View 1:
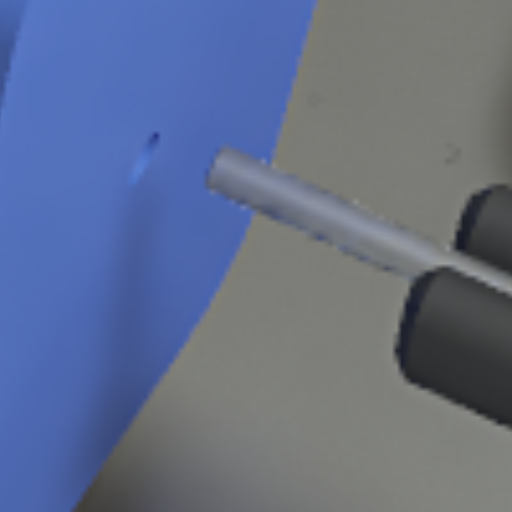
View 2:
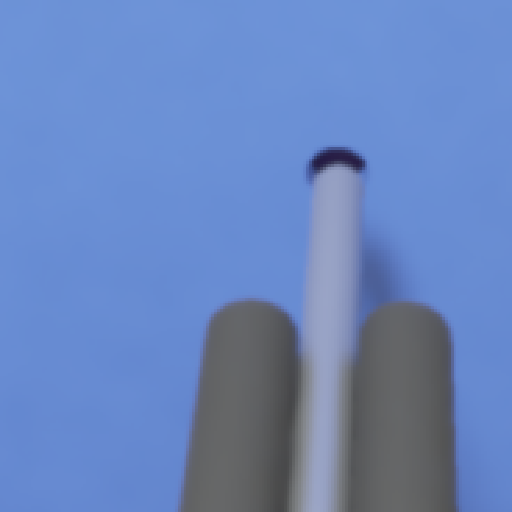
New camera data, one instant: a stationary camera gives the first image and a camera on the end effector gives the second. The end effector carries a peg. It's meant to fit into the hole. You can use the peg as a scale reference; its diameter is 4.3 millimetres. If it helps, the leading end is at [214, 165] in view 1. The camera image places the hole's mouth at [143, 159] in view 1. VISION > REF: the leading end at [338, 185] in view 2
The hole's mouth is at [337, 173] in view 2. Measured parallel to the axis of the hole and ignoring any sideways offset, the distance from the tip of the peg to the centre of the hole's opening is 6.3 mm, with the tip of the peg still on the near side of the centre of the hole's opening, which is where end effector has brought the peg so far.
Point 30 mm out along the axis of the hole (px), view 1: [446, 315]
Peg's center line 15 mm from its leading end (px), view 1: [368, 236]
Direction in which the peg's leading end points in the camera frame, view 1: [-0.84, -0.39, 0.37]
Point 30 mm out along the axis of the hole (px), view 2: [324, 421]
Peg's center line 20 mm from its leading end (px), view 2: [330, 335]
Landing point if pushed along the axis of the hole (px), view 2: [341, 141]
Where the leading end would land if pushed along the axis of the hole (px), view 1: [151, 133]
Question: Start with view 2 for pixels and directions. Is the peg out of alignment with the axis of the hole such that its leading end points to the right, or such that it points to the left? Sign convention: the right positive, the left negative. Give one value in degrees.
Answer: 0
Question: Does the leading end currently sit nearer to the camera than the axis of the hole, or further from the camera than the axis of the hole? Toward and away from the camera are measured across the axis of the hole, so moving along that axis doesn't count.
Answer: Nearer
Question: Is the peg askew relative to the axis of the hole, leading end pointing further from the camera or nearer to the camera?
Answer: Further
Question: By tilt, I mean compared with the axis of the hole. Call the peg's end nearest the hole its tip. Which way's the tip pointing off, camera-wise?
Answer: Away from the camera.
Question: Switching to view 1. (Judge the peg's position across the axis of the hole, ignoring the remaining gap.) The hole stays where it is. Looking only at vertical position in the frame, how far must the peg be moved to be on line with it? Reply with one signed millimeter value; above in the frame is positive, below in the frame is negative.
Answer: -2.4 mm
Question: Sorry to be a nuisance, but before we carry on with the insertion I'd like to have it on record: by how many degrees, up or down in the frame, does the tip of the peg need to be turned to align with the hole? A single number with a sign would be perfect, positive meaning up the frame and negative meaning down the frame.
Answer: +2°
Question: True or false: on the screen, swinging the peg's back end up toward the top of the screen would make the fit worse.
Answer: True
